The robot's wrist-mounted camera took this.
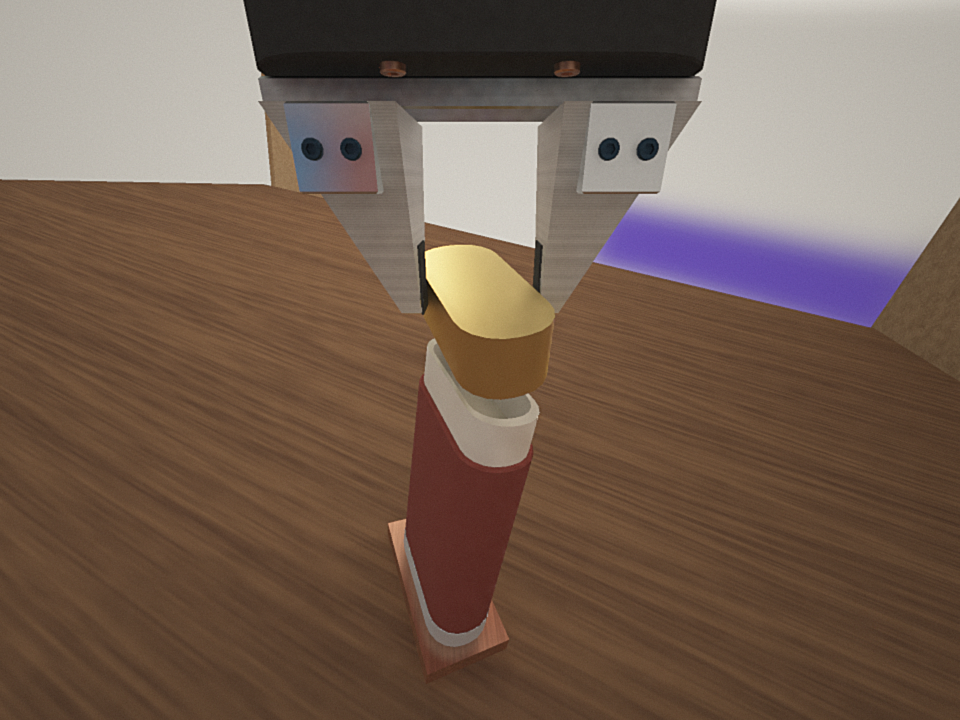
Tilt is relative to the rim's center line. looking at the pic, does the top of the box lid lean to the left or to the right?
left

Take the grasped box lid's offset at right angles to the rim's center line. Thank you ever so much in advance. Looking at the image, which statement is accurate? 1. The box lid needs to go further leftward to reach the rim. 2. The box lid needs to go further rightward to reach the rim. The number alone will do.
2

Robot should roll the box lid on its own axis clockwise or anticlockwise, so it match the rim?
anticlockwise

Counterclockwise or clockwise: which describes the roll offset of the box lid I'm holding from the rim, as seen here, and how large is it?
Clockwise, 2°.

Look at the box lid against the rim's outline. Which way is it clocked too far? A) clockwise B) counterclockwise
A

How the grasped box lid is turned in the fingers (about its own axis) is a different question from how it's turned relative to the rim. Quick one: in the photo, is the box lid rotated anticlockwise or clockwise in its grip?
It's rotated anticlockwise in its grip.

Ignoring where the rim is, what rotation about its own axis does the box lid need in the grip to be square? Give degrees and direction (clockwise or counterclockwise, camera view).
21° clockwise

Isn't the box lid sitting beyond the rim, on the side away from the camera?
Yes

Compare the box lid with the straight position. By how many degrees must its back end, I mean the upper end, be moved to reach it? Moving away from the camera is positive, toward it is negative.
+10°

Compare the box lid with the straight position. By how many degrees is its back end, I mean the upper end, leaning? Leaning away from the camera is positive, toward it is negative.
-10°
